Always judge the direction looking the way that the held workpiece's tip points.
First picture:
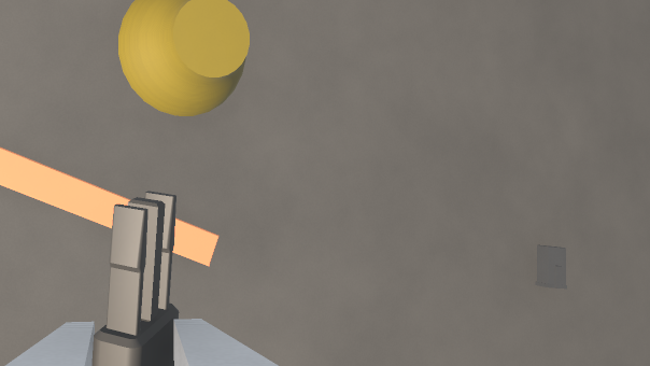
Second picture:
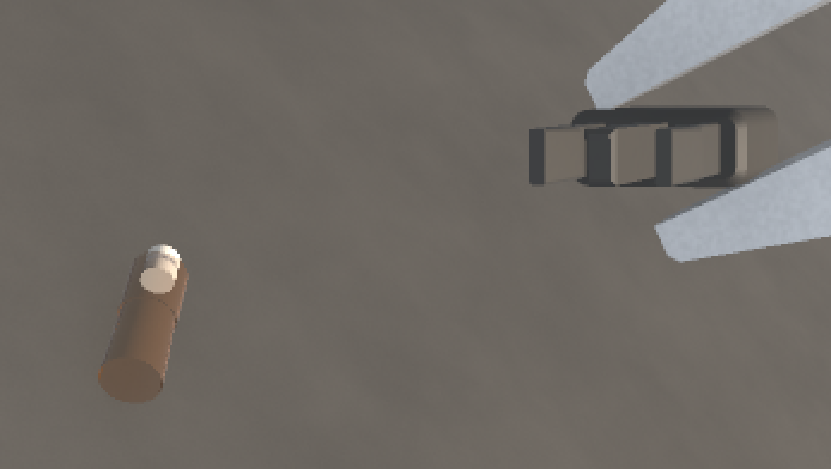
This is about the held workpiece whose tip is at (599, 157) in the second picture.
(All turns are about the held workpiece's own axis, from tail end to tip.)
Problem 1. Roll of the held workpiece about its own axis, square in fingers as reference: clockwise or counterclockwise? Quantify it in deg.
25° counterclockwise
